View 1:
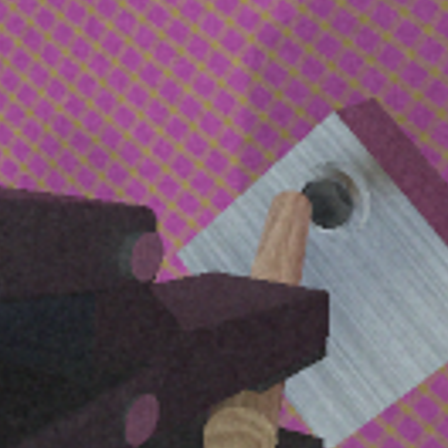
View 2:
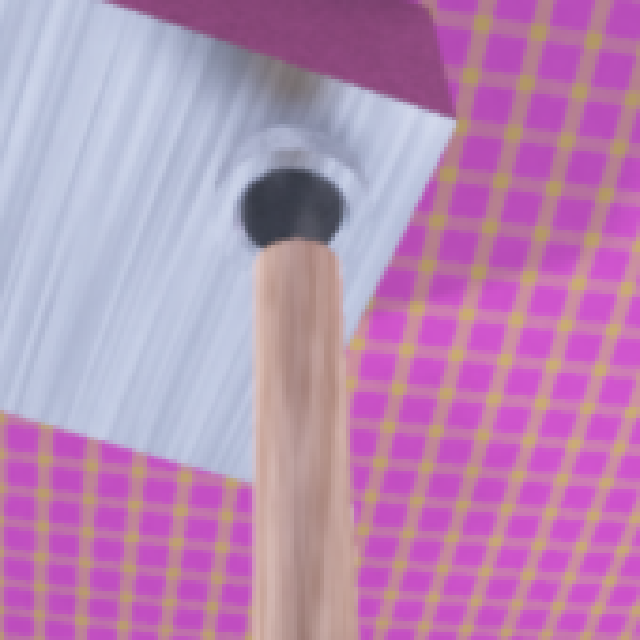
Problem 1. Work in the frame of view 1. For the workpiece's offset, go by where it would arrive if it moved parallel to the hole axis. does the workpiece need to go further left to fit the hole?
no
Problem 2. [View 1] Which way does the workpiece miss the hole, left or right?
left
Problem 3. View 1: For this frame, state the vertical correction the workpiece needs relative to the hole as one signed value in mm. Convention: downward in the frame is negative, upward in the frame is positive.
-2 mm
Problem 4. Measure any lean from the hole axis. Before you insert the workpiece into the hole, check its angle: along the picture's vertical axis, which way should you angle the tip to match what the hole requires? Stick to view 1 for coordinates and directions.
Down
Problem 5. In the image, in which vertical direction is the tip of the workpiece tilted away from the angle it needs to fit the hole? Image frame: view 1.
Up
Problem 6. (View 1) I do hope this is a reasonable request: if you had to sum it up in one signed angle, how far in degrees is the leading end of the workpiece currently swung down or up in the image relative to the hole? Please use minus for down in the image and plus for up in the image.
+7°
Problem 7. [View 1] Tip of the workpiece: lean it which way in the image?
Right
